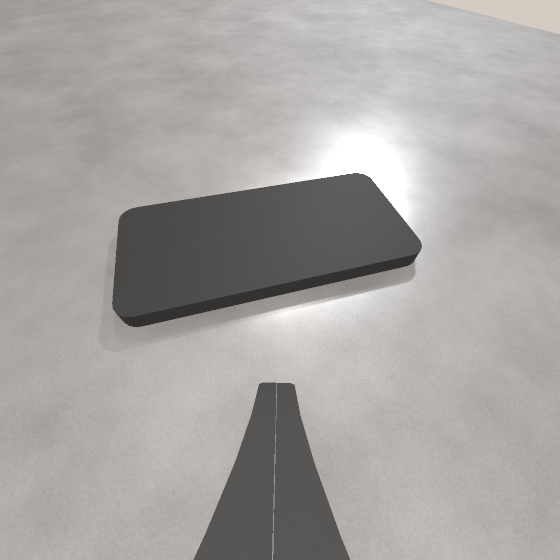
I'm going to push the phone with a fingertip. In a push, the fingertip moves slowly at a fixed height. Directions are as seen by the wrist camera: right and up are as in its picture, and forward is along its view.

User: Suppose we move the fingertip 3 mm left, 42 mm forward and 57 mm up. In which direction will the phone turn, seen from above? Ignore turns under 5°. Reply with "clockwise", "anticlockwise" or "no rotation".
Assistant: no rotation
